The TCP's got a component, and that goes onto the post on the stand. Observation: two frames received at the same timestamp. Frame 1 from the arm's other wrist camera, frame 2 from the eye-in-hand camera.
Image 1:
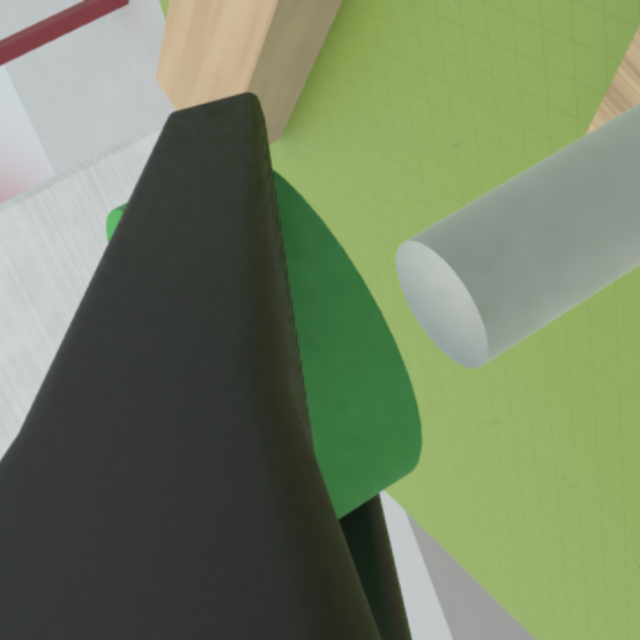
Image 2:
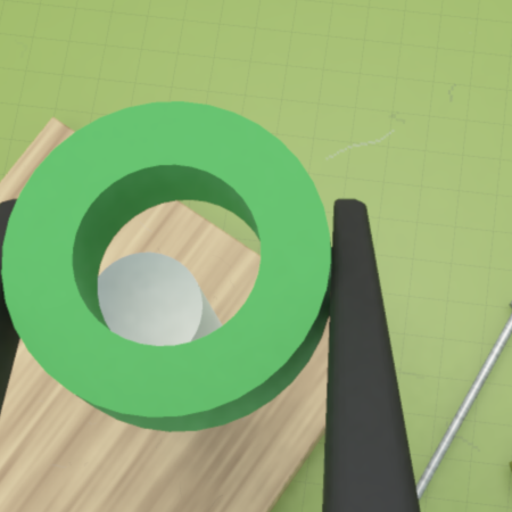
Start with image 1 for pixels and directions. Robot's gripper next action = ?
Move the component 6.6 mm down in the image and 5.0 mm farther from the camera. Then push it straight on.
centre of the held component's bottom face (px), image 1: (311, 315)
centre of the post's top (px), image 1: (440, 305)
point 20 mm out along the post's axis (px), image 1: (299, 391)
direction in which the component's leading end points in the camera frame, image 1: [0.83, -0.49, 0.26]
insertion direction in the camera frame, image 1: [0.83, -0.49, 0.27]
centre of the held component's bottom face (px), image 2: (183, 281)
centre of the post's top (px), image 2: (144, 308)
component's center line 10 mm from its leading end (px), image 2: (171, 261)
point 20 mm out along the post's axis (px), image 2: (115, 274)
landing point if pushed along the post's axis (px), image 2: (200, 307)
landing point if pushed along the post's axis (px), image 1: (425, 247)
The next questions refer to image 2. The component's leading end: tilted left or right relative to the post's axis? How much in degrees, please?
0°
